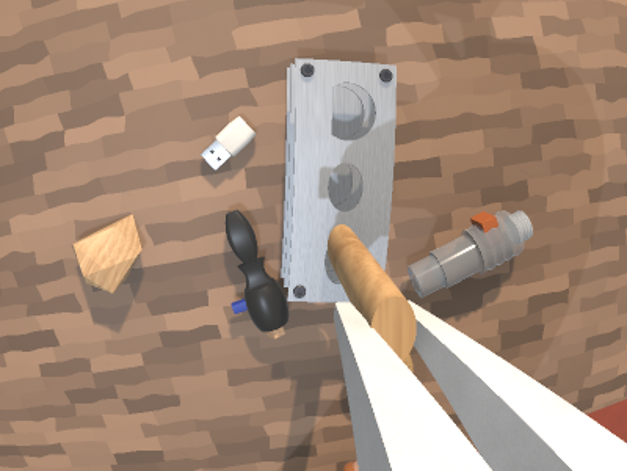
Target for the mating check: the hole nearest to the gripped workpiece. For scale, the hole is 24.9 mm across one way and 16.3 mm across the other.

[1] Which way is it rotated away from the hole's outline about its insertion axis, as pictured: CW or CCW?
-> CCW

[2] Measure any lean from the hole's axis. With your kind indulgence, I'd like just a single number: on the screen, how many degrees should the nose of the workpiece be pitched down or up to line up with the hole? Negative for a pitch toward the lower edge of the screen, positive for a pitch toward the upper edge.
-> -2°

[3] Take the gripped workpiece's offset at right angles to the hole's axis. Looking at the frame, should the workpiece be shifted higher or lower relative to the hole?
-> Lower

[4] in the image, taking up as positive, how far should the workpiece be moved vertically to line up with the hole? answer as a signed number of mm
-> -7.0 mm

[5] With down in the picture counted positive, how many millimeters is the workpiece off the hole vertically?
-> -7.0 mm

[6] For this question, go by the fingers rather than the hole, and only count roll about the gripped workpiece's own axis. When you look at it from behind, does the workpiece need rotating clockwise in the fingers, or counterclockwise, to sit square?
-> clockwise
